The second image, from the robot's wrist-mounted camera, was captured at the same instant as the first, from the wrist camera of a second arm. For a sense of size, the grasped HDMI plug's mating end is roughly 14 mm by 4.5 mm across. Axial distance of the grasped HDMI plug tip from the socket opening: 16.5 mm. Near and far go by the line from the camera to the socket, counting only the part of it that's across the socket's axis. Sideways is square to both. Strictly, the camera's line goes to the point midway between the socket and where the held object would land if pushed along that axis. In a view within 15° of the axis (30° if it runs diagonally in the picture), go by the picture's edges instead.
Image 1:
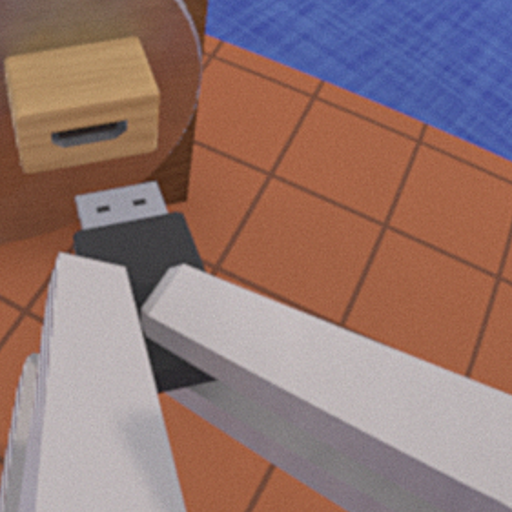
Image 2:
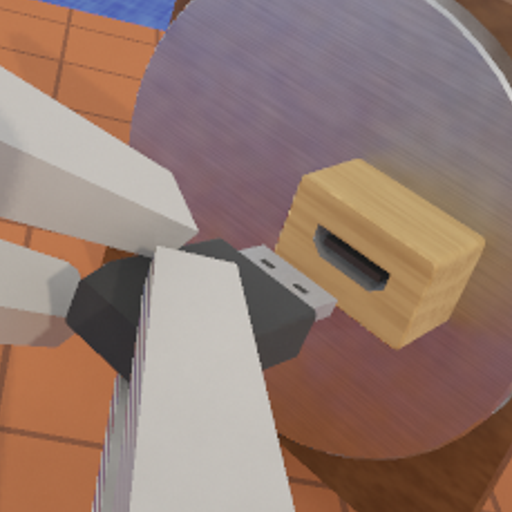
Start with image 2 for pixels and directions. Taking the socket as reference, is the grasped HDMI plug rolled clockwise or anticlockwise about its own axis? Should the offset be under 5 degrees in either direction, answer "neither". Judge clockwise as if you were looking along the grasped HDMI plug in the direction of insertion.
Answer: neither
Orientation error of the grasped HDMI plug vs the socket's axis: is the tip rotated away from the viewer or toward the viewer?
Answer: away
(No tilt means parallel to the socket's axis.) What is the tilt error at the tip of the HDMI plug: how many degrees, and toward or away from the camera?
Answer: 6° away from the camera
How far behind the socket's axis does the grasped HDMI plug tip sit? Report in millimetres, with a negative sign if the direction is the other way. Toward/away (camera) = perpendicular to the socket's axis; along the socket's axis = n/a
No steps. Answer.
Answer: -2
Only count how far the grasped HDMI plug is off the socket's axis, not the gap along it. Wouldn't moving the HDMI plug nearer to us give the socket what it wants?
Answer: No
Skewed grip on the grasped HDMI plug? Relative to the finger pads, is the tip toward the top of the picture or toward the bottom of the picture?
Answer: down
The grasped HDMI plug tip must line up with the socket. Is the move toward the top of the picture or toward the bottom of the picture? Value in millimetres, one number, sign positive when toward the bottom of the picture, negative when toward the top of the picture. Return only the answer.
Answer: 0
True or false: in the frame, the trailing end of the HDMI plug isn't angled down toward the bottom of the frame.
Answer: True
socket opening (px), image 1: [89, 134]
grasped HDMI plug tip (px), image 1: [115, 197]
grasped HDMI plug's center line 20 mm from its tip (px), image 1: [145, 286]
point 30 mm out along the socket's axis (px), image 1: [127, 269]
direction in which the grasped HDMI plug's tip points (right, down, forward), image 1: [-0.19, -0.69, 0.70]
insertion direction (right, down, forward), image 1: [-0.19, -0.77, 0.61]
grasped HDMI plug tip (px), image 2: [294, 284]
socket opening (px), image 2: [348, 260]
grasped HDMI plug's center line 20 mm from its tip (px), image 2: [208, 310]
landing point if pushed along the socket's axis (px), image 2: [358, 256]
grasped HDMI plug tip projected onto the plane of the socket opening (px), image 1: [95, 127]
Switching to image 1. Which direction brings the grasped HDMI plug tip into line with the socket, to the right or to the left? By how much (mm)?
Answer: 1 mm left
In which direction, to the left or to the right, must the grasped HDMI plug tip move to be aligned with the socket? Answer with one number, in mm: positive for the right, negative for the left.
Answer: -1
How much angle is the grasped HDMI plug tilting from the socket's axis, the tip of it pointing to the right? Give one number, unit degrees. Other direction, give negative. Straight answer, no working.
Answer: -1
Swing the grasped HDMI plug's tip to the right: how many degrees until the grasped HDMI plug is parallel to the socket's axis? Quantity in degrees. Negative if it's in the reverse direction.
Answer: 1
